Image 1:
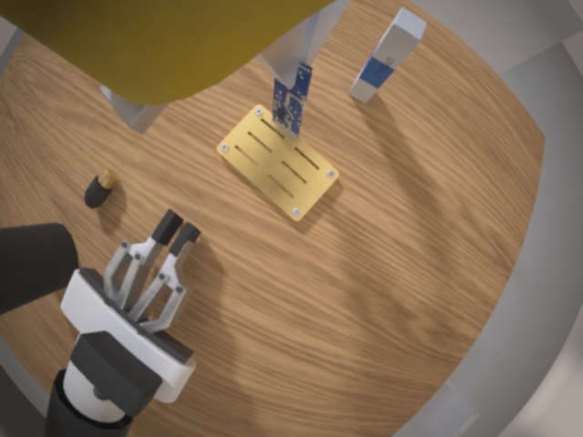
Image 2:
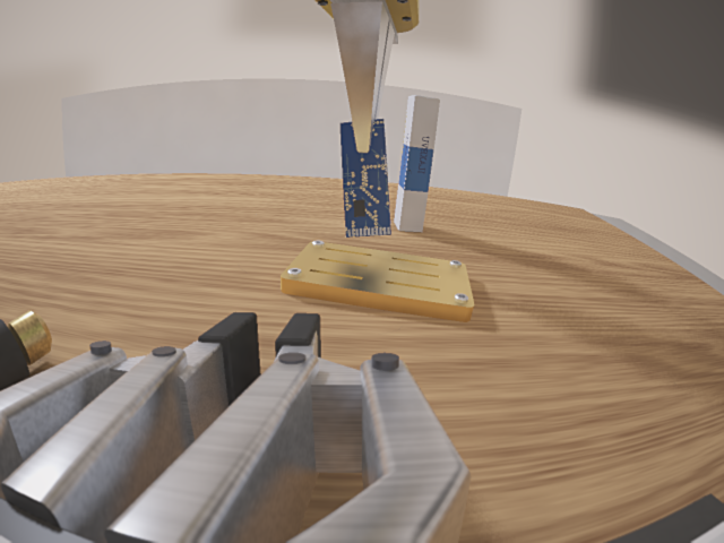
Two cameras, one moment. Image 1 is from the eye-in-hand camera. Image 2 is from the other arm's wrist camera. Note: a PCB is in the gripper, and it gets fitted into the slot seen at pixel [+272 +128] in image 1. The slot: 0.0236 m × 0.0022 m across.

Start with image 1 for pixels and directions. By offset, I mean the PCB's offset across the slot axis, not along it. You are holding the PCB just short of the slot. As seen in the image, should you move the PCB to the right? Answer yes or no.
No
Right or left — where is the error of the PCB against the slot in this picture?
Right
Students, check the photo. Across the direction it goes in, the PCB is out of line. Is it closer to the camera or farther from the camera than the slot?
Closer
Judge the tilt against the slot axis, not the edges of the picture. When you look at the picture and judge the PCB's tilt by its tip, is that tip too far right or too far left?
The tip is too far left.
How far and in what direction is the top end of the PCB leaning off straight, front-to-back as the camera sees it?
21° away from the camera
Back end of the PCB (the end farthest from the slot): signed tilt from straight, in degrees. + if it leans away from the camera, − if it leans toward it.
21°
